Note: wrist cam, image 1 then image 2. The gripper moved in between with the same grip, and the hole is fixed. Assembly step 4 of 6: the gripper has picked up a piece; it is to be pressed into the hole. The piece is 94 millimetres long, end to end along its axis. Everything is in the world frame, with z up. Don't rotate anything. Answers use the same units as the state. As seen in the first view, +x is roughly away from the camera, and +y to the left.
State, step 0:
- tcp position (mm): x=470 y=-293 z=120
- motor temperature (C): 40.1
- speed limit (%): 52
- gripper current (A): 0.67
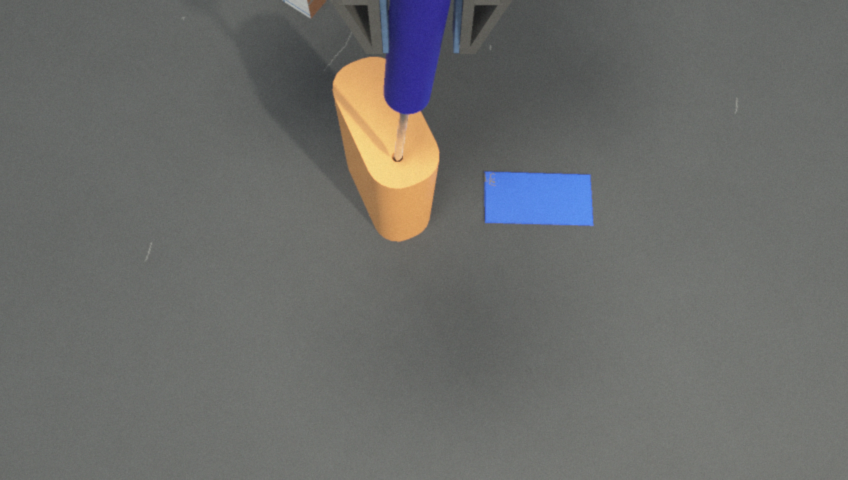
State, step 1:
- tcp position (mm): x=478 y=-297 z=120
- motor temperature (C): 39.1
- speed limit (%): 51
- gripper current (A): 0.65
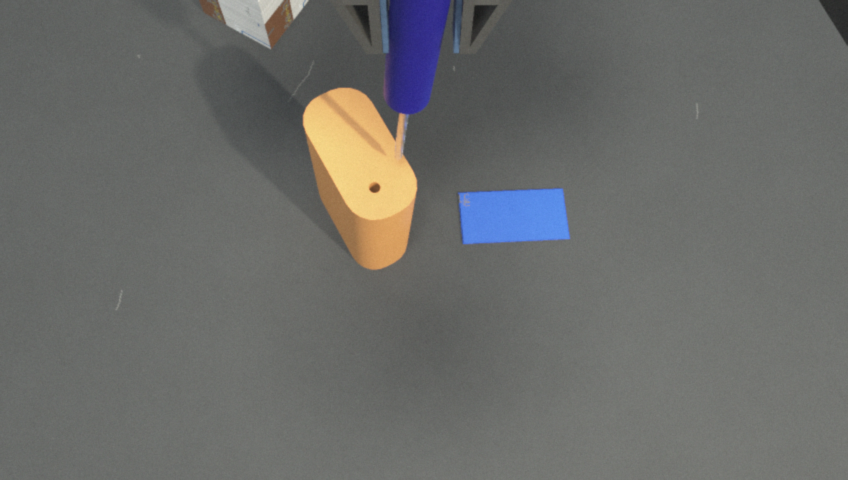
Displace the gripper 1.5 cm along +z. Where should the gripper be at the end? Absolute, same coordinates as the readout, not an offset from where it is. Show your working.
Now at x=478 y=-297 z=120
Move by x=0 y=0 z=15
x: 478 + 0 = 478
y: -297 + 0 = -297
z: 120 + 15 = 135
Answer: x=478 y=-297 z=135
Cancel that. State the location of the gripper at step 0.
x=470 y=-293 z=120
